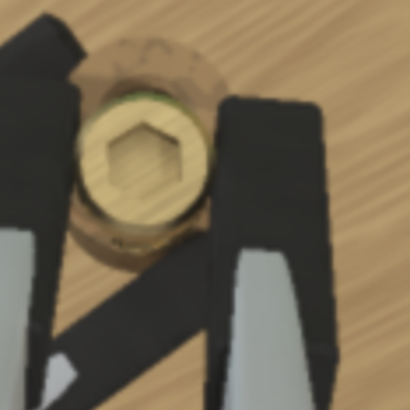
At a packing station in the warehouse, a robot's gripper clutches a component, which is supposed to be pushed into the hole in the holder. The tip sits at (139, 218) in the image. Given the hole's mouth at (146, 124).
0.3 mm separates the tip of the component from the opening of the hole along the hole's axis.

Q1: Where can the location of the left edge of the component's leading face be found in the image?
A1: (103, 217)

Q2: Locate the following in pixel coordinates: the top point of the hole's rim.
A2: (146, 83)

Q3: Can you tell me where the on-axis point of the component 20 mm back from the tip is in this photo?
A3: (142, 189)

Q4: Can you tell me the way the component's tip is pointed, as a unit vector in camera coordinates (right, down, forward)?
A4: [-0.03, 0.23, 0.97]

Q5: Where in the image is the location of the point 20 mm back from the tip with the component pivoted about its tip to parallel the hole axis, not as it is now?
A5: (142, 189)

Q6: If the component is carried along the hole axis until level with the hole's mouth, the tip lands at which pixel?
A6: (139, 218)

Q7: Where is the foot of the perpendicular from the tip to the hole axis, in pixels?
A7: (146, 124)

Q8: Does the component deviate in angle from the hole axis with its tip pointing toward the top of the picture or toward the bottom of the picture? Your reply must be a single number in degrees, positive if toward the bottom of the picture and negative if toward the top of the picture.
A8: 0

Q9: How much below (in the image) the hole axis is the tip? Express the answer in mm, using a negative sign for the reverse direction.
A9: 10

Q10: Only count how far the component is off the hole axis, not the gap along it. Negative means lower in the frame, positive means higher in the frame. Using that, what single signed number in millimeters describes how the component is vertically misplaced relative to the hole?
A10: -10 mm

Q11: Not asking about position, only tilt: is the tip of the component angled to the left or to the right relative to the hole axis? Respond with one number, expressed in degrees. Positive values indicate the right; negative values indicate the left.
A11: 0
